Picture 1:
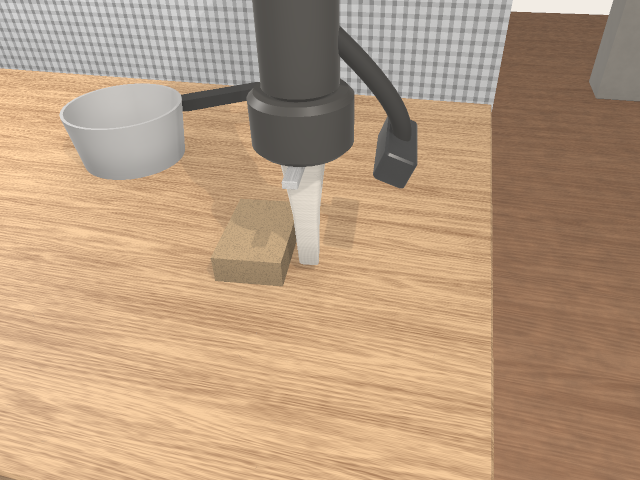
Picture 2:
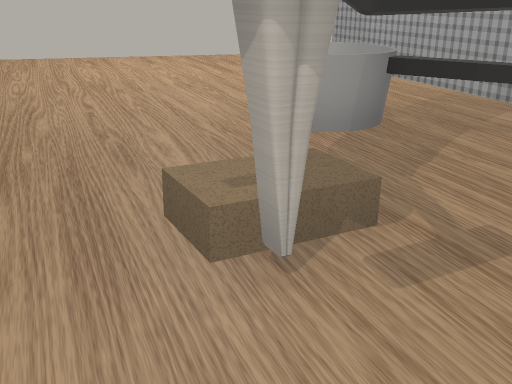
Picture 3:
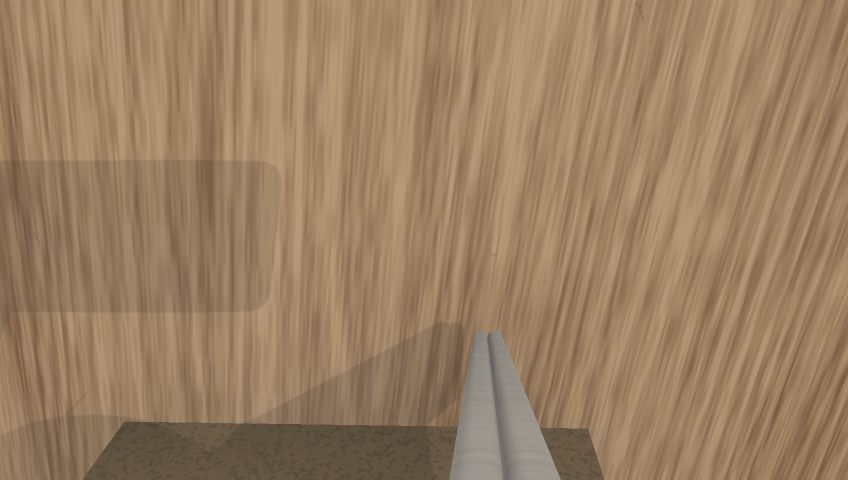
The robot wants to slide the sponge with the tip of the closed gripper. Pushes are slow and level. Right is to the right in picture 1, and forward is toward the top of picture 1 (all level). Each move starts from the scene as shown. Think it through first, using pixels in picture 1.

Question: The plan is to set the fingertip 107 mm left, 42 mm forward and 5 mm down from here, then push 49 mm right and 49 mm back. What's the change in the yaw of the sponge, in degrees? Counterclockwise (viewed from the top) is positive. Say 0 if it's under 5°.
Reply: Center of mass: (260, 239)
Path: (198, 242) to (243, 274)
Looking along the push, its line passes 36 mm right of the center of mass.
Pushing on the right turns it counterclockwise.
Answer: 30

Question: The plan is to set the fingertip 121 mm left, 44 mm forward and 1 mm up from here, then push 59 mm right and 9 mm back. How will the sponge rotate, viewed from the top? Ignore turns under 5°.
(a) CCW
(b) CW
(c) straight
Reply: Center of mass: (260, 239)
Path: (183, 235) to (243, 240)
The line of the push goes through the center of mass.
That leaves almost no lever to turn it.
Answer: c

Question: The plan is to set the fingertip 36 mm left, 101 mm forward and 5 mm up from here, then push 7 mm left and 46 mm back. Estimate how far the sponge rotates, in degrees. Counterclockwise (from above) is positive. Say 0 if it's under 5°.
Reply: Center of mass: (260, 239)
Path: (276, 197) to (266, 222)
The line of the push goes through the center of mass.
That leaves almost no lever to turn it.
Answer: 0

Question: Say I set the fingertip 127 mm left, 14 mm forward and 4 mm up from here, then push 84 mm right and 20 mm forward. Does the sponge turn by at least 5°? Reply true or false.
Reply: Center of mass: (260, 239)
Path: (169, 252) to (263, 237)
Looking along the push, its line passes 1 mm left of the center of mass.
That leaves almost no lever to turn it.
Answer: false

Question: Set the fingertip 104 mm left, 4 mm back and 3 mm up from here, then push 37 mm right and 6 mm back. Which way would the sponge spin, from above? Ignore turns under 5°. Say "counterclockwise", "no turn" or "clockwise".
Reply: Center of mass: (260, 239)
Path: (190, 265) to (231, 269)
Looking along the push, its line passes 45 mm right of the center of mass.
Pushing on the right turns it counterclockwise.
Answer: counterclockwise
